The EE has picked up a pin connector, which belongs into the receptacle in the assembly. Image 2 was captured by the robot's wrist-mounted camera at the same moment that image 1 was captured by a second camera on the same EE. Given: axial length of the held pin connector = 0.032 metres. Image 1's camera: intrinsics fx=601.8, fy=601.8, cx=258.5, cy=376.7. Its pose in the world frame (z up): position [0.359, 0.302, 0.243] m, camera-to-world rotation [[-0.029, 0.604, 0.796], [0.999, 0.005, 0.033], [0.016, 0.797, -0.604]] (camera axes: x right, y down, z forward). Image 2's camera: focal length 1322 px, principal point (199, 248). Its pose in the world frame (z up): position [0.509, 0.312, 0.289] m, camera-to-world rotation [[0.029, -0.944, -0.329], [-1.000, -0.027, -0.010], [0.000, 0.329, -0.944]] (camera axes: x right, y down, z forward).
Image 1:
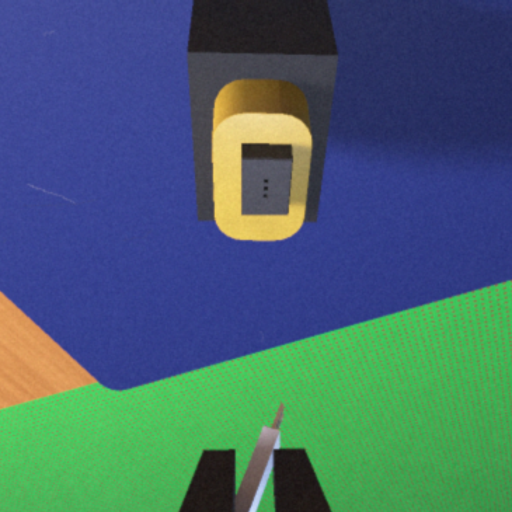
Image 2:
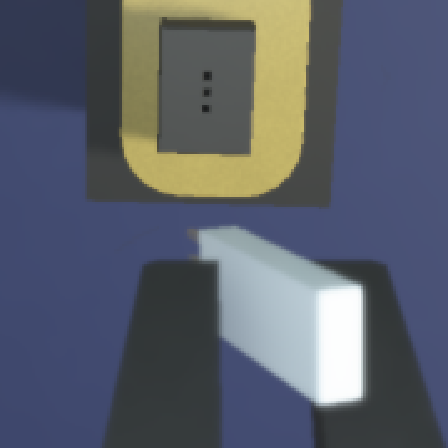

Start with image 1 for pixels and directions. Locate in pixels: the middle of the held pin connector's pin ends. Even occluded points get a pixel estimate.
(282, 409)
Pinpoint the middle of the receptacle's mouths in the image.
(266, 188)
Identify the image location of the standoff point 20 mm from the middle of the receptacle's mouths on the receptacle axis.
(267, 233)
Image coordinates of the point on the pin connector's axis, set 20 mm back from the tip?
(250, 492)
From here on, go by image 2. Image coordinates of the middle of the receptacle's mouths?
(206, 92)
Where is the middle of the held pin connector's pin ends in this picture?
(191, 259)
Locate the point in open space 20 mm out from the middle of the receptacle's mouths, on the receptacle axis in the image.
(206, 124)
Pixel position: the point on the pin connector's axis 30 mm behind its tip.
(331, 340)
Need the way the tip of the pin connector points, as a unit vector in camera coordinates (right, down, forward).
[-0.36, -0.20, 0.91]
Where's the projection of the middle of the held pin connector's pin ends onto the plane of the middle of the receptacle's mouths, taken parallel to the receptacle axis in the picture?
(194, 86)
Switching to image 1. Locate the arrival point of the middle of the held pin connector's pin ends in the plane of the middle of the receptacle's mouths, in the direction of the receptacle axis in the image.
(272, 191)
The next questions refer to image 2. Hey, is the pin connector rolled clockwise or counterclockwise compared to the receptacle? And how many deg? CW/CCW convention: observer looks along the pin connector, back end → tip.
Counterclockwise, 2°
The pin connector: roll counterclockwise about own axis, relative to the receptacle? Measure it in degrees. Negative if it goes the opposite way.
+2
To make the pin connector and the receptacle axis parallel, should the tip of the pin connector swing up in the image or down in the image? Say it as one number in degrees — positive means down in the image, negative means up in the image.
-7
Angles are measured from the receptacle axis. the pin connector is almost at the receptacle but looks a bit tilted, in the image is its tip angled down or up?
its tip is angled down.
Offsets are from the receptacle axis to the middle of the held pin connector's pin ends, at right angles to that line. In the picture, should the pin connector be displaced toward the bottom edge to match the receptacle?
Yes
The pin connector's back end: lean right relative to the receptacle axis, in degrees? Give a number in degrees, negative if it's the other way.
+21
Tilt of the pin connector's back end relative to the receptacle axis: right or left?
Right
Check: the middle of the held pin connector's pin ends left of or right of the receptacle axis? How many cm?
Left, 0.18 cm
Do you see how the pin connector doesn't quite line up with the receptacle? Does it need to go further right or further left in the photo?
It needs to go further right.
